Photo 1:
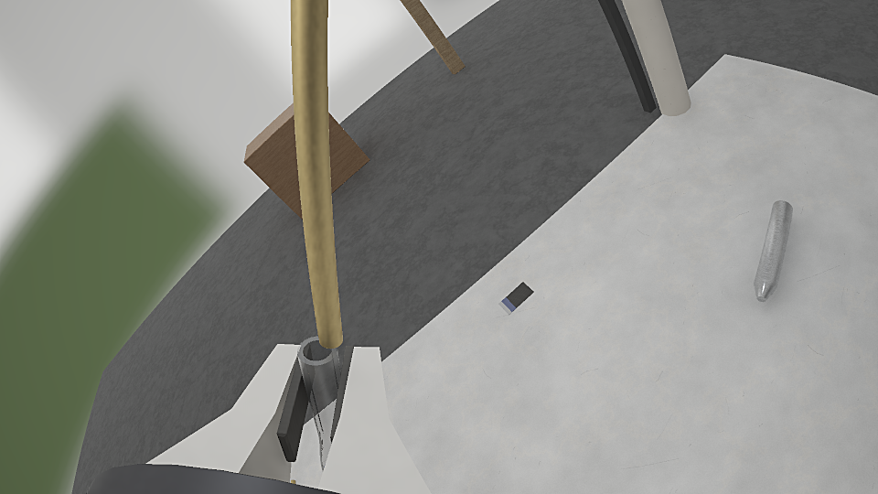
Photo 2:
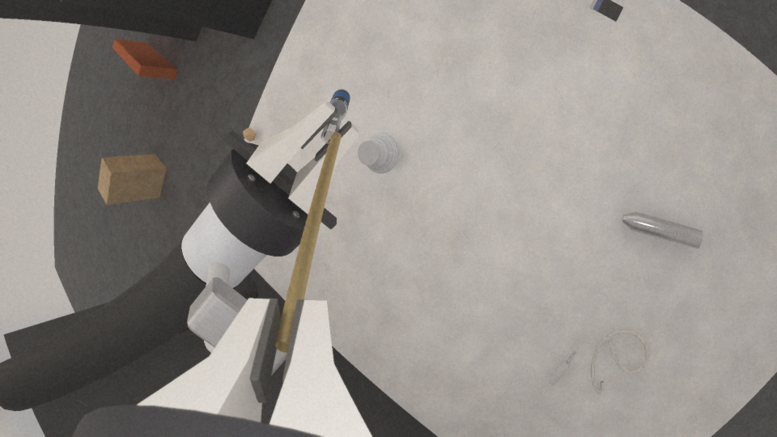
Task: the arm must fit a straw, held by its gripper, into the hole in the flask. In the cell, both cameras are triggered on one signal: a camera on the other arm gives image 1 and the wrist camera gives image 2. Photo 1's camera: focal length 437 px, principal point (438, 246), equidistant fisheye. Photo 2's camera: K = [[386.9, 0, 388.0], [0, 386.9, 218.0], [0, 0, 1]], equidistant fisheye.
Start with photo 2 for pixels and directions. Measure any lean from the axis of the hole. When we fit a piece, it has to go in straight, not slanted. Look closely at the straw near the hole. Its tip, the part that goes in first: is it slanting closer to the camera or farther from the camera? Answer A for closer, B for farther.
A
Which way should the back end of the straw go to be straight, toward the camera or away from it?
Toward the camera, by 5°.
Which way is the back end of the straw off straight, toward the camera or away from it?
Away from the camera, by 5°.
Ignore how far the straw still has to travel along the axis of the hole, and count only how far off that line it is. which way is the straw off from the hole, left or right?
right
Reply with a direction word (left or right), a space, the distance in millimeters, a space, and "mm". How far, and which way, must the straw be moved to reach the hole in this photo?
left 4 mm
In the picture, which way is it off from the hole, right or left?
right
